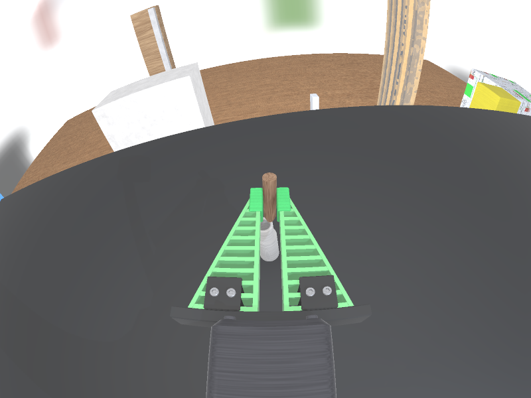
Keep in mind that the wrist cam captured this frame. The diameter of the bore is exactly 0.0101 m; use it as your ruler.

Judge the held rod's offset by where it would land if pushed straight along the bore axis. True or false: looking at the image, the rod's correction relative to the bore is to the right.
False

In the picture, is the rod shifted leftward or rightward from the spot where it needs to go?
It's shifted rightward.

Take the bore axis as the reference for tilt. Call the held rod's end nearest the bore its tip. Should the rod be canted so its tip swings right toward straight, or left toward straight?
Right

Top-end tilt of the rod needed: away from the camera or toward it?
The top end needs tilting 2° toward the camera.

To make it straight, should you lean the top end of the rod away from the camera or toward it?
toward

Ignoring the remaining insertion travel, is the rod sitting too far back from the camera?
No.
